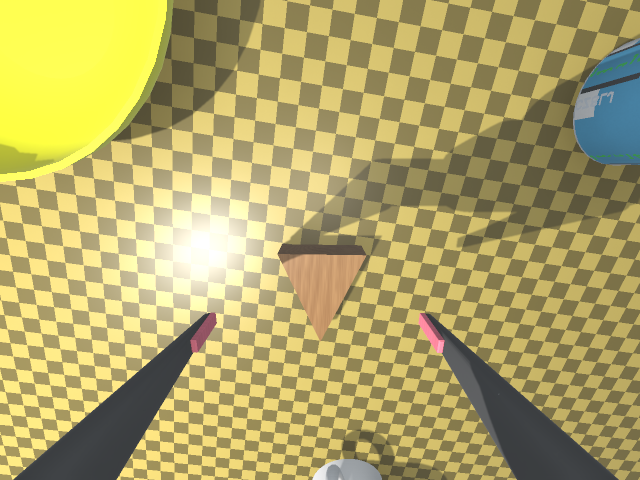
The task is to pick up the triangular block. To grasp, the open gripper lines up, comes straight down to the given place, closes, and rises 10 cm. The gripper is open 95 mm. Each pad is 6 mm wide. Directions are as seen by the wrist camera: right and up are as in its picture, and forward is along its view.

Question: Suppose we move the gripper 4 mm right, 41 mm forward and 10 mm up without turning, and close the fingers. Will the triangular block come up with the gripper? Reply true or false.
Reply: true

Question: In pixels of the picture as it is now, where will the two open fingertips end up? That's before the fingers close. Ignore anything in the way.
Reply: (249, 282) and (400, 282)

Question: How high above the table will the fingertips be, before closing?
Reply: 17 mm

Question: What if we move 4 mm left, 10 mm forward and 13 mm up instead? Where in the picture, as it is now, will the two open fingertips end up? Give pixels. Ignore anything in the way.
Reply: (216, 286) and (402, 286)

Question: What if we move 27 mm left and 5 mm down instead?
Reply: (159, 328) and (361, 329)

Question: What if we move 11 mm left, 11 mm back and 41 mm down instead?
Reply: (181, 421) and (404, 421)

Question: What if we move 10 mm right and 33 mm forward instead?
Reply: (254, 300) and (413, 301)

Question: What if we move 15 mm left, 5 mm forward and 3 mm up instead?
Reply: (190, 307) and (385, 308)

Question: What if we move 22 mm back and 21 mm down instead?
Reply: (192, 390) and (441, 390)

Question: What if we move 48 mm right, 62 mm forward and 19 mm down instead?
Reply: (319, 318) and (452, 318)
